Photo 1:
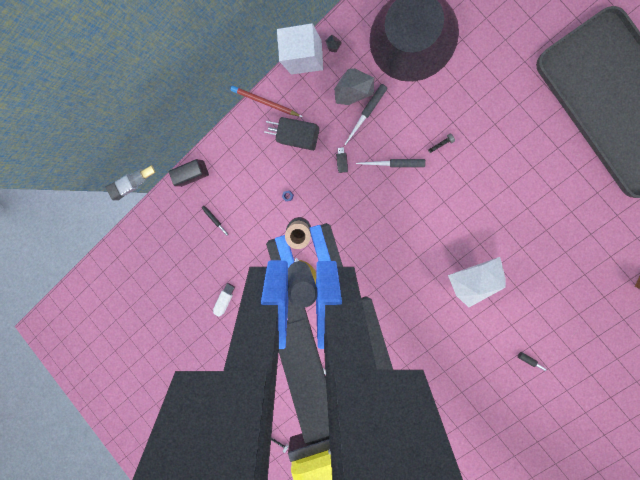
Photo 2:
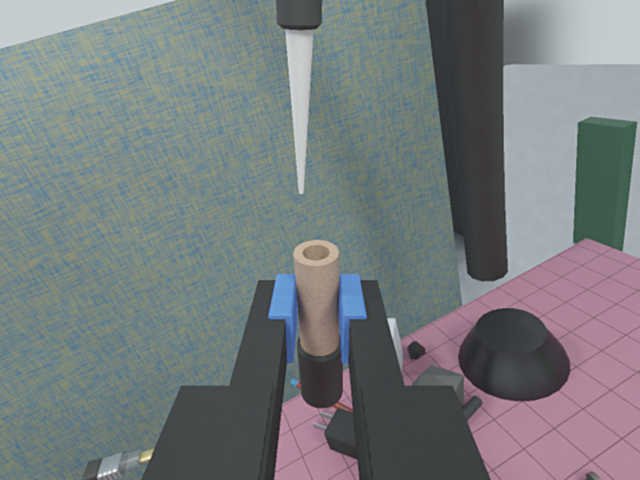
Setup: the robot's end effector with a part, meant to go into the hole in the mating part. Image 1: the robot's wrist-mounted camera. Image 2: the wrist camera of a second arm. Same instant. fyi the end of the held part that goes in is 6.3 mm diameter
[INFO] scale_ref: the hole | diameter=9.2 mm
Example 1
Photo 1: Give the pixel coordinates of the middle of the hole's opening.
[297, 236]
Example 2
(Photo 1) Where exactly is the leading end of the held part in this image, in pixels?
[296, 259]
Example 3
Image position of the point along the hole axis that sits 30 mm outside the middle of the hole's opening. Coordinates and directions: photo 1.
[296, 241]
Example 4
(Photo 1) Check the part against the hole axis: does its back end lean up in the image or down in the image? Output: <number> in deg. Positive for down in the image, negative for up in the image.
0
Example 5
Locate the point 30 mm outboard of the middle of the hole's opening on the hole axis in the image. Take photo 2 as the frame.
[312, 168]
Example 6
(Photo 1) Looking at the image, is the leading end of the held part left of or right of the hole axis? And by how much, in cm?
0.04 cm left
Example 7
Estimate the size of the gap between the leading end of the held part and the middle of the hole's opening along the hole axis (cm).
2.69
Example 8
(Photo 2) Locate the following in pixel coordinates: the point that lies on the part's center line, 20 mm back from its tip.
[300, 121]
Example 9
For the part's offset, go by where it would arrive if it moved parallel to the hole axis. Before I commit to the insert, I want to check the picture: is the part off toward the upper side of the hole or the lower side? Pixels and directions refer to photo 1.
It's off toward the lower side in the picture.
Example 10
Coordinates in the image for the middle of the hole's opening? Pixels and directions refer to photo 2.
[316, 252]
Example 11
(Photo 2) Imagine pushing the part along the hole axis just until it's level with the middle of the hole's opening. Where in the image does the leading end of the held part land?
[305, 269]
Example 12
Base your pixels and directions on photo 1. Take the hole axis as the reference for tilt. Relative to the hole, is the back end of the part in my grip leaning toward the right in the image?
Yes
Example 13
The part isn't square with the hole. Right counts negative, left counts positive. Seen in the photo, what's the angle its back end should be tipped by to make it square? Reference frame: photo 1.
3°
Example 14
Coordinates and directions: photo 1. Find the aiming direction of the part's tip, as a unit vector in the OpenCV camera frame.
[-0.08, -0.09, 0.99]
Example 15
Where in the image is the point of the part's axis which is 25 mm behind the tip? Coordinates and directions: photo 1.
[297, 266]
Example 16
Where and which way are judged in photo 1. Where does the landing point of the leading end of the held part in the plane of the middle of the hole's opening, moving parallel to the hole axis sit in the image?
[297, 253]
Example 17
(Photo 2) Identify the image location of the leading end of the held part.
[301, 192]
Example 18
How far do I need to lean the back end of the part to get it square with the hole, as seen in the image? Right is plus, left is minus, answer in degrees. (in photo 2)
-3°
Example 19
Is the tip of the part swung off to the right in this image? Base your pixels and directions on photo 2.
No.
